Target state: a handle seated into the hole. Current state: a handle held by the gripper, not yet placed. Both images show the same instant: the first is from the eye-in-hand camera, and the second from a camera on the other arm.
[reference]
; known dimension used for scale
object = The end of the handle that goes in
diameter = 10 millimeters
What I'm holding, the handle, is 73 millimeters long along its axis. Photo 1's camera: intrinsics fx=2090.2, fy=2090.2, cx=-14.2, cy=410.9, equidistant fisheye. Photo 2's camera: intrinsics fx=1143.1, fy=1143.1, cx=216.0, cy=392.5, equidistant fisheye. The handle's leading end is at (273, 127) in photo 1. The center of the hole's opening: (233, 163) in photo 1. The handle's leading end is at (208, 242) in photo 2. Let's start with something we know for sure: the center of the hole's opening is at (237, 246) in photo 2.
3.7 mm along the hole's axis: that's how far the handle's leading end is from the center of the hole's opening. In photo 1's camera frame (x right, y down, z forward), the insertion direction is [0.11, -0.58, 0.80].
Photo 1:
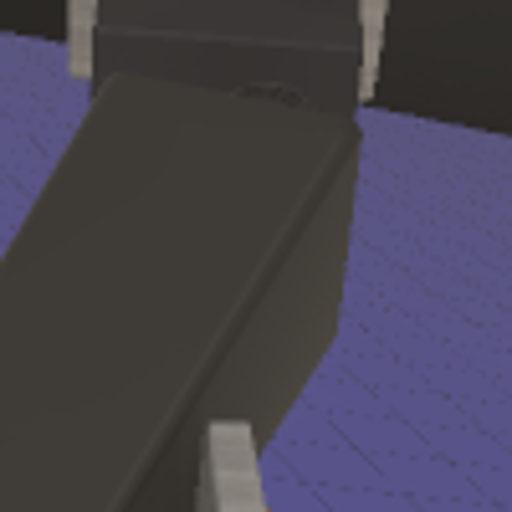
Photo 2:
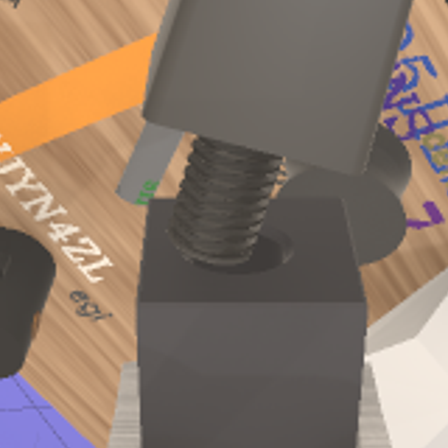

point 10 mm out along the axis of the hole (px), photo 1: (232, 217)
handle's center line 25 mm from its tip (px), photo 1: (194, 258)
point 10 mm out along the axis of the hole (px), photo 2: (237, 167)
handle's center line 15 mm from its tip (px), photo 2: (247, 120)
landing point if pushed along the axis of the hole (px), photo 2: (209, 272)
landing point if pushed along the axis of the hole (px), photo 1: (273, 108)

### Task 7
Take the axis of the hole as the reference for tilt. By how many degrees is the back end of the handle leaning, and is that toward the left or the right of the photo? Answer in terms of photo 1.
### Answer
15°, toward the left.

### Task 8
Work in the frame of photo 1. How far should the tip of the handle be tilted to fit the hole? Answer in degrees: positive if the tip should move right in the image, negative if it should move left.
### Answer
-15°

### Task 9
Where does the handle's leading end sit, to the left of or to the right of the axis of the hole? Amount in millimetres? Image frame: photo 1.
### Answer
3.7 mm right

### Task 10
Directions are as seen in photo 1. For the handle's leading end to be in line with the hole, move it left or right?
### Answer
left

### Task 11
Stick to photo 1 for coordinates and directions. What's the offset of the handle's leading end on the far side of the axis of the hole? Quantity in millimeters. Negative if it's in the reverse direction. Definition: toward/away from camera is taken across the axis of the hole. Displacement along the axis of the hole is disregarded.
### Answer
-5.9

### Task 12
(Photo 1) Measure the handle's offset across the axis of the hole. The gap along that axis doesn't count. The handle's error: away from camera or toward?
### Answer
Toward the camera.

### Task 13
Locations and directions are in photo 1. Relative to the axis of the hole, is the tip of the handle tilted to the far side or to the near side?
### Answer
far side

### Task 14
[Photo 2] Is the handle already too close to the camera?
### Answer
Yes

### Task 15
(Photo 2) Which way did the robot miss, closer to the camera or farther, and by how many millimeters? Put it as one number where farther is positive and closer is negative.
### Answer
-6.2 mm
